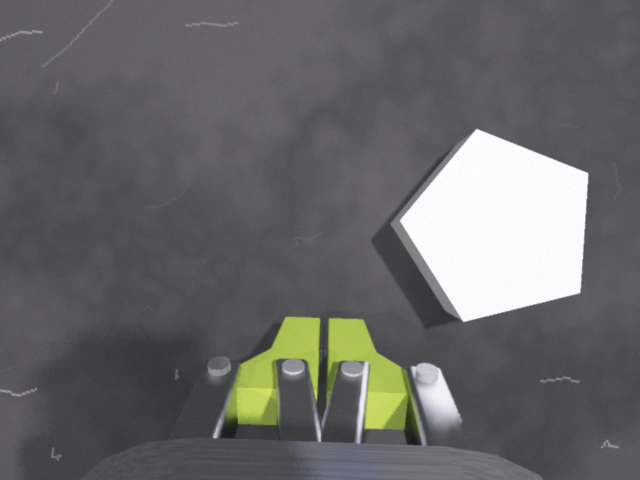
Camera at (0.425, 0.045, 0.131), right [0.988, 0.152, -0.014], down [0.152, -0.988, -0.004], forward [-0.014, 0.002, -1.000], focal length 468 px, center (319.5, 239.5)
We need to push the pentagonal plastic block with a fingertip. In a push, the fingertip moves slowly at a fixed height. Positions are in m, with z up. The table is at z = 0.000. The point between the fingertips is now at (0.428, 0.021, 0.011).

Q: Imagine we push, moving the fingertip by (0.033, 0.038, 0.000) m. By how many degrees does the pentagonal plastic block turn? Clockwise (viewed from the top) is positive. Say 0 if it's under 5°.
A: 19

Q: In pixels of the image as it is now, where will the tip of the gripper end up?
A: (472, 205)
